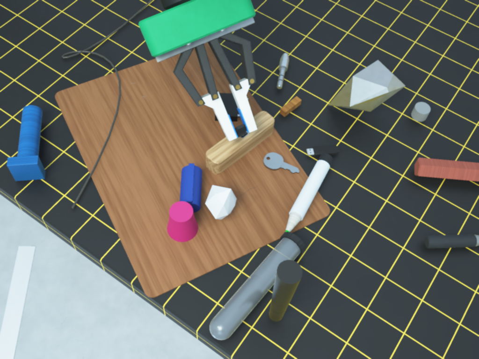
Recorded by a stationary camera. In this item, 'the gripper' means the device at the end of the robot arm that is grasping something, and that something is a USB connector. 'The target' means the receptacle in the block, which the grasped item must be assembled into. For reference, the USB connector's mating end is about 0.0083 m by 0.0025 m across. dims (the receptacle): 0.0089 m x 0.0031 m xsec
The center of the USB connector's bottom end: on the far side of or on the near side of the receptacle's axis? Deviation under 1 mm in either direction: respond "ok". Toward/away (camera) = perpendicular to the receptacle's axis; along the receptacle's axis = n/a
Near side

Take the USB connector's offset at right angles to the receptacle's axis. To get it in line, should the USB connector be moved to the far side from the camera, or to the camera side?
To the far side from the camera, 2.2 mm.

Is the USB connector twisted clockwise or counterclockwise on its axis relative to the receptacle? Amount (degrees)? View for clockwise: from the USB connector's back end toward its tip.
Unclear from this view: probably between 33.0 deg clockwise and 4.0 deg counterclockwise. I'd look again from closer, or from another side.

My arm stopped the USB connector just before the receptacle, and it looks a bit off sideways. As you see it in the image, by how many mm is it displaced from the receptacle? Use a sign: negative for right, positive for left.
+4.0 mm

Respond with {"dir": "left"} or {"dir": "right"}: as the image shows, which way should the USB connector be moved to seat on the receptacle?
{"dir": "right"}

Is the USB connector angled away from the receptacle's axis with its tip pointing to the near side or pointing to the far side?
Far side

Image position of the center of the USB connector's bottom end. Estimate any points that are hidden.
[240, 135]

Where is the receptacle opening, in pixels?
[244, 134]

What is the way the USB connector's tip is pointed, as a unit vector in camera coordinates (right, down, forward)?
[0.00, 0.17, 0.99]

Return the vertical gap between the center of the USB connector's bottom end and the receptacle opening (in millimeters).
1.1 mm

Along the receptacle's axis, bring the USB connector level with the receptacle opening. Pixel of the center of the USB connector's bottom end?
[240, 136]

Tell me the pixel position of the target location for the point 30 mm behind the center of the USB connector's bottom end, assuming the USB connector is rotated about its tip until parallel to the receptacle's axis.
[242, 117]
